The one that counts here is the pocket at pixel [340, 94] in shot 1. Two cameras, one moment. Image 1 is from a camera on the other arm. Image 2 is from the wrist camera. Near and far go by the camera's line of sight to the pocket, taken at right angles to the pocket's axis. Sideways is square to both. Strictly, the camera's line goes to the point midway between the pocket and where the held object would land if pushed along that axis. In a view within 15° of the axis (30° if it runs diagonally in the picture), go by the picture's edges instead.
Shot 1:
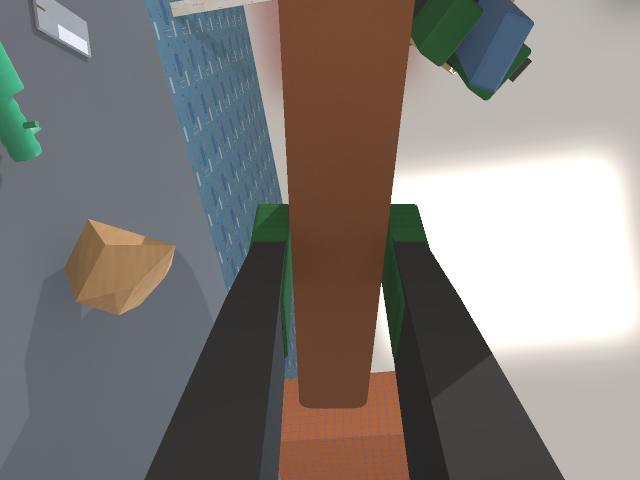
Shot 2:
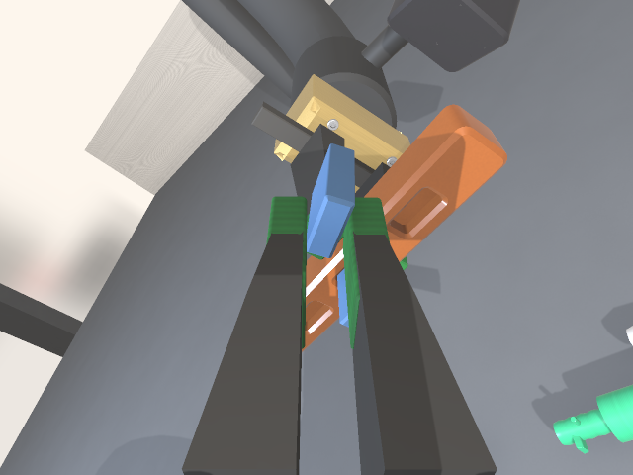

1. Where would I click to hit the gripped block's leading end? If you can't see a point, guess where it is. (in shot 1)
[501, 55]

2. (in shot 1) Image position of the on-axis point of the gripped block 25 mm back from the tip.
[480, 25]

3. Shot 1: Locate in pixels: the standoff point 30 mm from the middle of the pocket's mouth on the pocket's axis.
[336, 48]

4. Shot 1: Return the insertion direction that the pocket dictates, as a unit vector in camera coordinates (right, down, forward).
[0.00, 0.63, -0.77]

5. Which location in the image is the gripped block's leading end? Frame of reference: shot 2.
[332, 172]

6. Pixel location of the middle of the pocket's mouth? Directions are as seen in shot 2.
[416, 214]

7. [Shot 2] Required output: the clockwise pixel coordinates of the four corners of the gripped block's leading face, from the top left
[332, 144], [351, 150], [333, 197], [315, 192]

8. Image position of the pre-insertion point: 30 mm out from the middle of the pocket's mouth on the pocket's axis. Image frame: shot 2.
[436, 283]

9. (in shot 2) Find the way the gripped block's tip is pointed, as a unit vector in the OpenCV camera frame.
[0.07, -0.60, 0.79]

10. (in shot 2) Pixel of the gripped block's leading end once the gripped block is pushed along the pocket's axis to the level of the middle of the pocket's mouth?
[331, 149]

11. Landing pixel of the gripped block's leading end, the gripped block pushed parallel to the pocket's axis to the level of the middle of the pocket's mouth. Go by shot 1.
[520, 75]

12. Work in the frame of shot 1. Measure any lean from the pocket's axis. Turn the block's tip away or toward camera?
away

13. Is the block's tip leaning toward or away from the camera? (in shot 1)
It's leaning toward the camera.

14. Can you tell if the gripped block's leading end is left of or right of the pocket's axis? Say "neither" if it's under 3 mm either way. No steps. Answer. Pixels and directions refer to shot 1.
right

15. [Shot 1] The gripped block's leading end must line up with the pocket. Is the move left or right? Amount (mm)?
left, 32 mm

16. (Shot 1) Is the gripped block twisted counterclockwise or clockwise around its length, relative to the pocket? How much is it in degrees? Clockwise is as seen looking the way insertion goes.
counterclockwise, 17°

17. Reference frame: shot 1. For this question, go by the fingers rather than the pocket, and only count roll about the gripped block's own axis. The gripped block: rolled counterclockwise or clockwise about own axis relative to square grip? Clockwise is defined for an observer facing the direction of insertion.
clockwise
